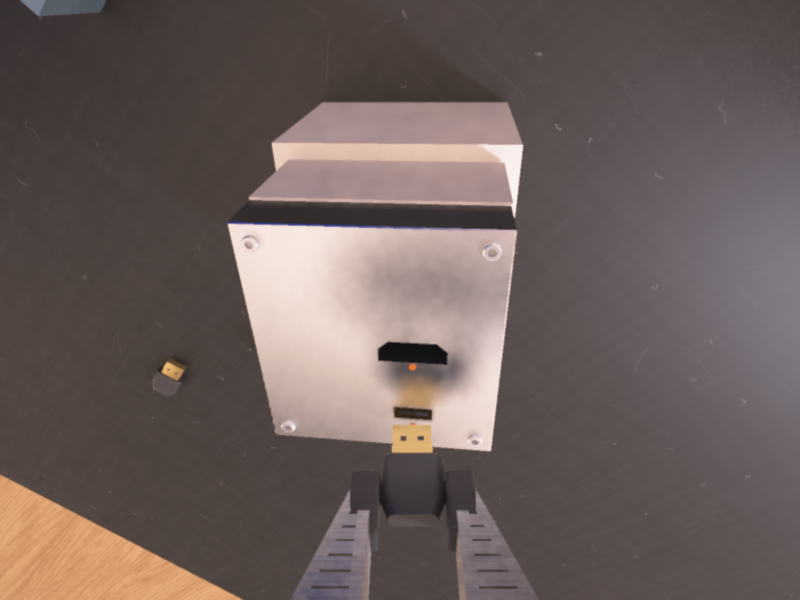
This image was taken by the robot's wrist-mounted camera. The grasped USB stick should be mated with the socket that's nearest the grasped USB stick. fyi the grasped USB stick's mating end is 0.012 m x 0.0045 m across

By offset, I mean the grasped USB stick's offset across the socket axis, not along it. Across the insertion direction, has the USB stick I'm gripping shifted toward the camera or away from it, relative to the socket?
It has shifted away from the camera.

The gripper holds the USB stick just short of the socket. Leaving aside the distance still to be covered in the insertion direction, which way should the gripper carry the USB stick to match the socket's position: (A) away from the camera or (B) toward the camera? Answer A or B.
B

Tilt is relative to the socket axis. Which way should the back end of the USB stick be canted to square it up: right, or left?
It should be canted left.

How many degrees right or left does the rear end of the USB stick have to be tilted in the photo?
6° left.
